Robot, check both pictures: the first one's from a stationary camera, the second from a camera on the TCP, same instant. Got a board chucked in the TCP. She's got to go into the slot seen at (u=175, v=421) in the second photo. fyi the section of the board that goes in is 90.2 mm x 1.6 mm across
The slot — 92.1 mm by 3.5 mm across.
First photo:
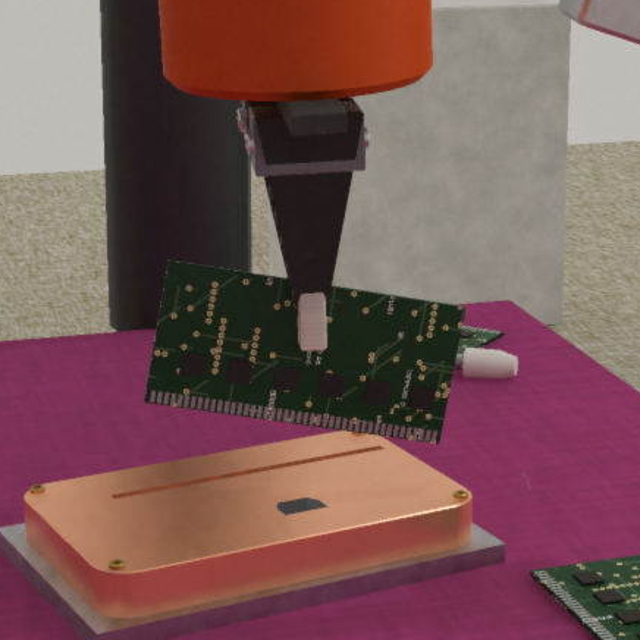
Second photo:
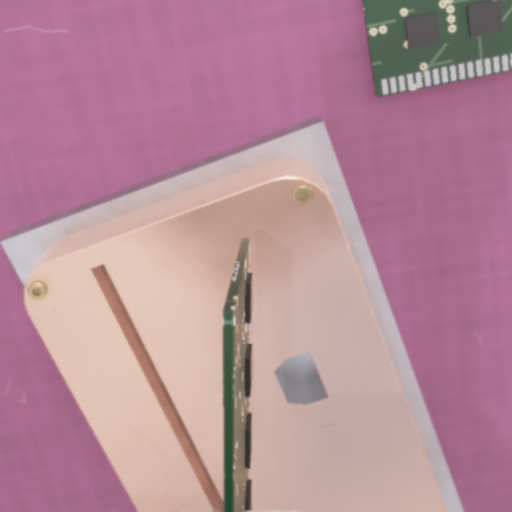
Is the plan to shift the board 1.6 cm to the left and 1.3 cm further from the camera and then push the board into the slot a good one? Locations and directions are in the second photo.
No. Swing the board's back end 5° to the right and 11° further from the camera, pivoting on its leading end. Roll it 21° anticlockwise, as seen from its back end. Then make that move, and push it straight in.

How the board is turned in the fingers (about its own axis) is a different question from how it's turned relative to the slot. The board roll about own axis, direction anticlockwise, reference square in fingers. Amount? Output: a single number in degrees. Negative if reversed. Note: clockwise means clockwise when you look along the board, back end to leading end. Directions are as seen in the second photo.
-1
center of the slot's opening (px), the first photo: [252, 471]
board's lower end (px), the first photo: [293, 423]
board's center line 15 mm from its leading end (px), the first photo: [302, 375]
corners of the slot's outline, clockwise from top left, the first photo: [111, 494], [378, 445], [383, 449], [116, 498]
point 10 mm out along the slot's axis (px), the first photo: [251, 440]
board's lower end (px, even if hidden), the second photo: [245, 445]
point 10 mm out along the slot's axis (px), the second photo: [171, 450]
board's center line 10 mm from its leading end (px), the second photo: [242, 473]
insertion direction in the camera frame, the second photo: [0.01, -0.31, 0.95]
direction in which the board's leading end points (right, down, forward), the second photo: [0.08, -0.12, 0.99]
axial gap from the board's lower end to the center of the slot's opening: 2.1 cm
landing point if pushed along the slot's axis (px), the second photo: [244, 382]
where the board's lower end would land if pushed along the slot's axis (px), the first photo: [294, 489]
